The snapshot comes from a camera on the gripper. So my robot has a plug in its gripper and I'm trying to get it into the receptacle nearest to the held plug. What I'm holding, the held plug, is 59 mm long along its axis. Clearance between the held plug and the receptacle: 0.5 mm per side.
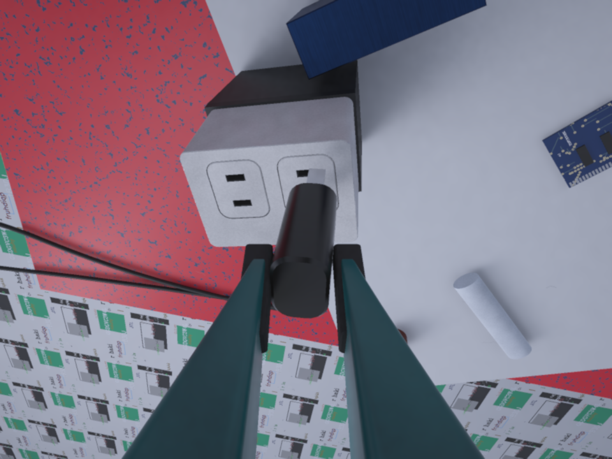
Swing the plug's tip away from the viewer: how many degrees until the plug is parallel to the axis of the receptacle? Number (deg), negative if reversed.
-1.1
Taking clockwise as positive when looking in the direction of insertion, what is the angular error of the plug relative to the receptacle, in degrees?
8.2°
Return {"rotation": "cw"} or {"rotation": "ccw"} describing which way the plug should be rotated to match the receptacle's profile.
{"rotation": "ccw"}
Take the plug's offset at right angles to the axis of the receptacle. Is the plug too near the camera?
Yes
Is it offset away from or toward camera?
Toward
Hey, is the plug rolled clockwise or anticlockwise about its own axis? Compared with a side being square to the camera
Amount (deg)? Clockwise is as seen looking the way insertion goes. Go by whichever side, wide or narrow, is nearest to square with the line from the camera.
6.6° anticlockwise
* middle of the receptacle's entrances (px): (308, 186)
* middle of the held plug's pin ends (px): (317, 184)
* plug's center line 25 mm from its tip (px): (310, 221)
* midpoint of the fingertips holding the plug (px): (303, 253)
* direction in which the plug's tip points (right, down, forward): [0.11, -0.61, 0.79]
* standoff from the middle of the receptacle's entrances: 4.8 mm
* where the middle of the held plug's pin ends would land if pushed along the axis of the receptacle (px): (318, 177)
